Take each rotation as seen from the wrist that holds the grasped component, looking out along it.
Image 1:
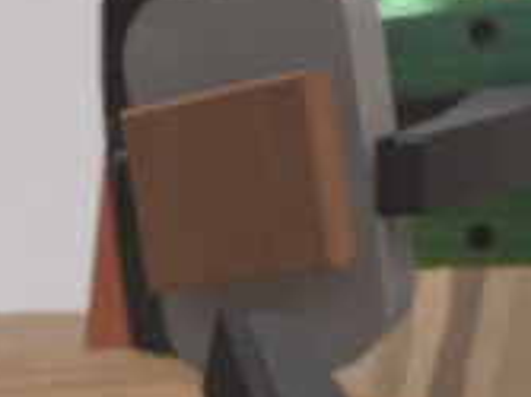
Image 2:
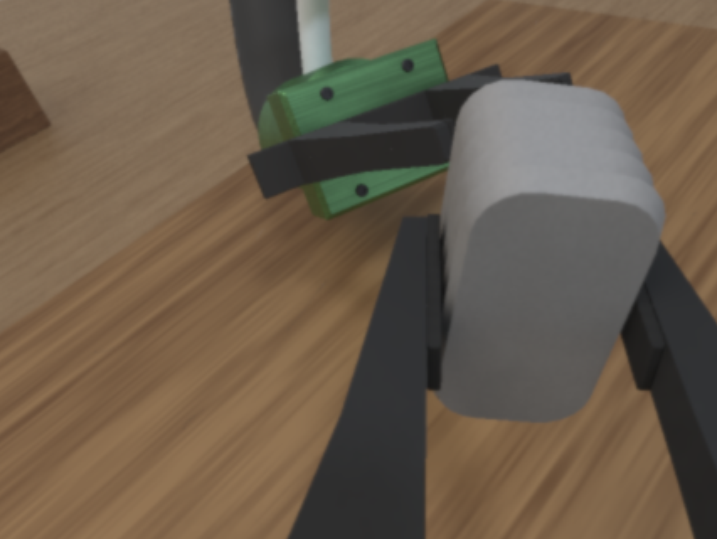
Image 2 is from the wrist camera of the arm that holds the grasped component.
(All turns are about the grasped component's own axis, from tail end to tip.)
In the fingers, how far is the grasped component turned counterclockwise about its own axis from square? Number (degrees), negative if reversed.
-7.3

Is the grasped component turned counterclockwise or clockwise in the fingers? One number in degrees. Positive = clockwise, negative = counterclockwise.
7.3
